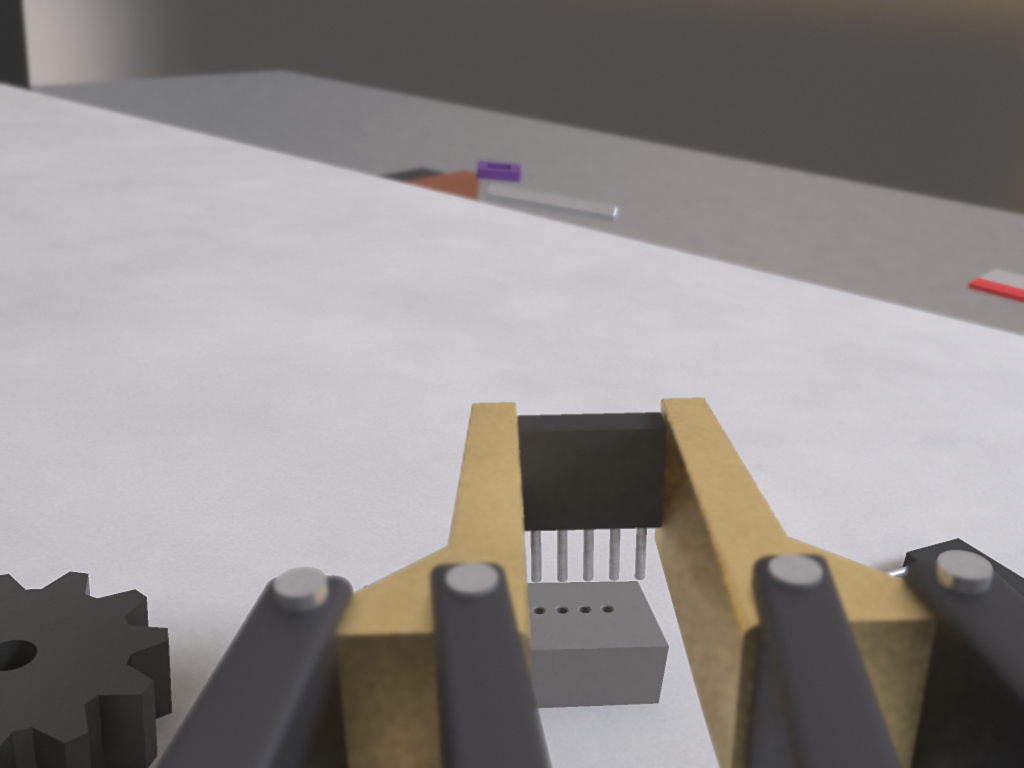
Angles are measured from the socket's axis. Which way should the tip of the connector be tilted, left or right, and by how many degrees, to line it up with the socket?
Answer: Left, 6 degrees

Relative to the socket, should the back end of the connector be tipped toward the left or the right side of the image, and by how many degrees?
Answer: Toward the right side, 6 degrees

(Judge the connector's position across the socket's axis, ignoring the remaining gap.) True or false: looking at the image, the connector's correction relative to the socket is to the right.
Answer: False

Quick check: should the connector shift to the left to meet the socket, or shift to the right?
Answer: It should shift to the left.

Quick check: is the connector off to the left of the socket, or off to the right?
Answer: It's off to the right.

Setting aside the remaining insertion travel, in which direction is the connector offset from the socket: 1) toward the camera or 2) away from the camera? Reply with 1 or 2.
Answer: 1

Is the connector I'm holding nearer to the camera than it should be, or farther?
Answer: It's nearer than it should be.

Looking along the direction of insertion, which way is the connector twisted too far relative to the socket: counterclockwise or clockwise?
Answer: clockwise

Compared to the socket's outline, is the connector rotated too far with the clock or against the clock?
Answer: with

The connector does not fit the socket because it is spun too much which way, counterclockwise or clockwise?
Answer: clockwise

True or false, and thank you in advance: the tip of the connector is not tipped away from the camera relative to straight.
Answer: False
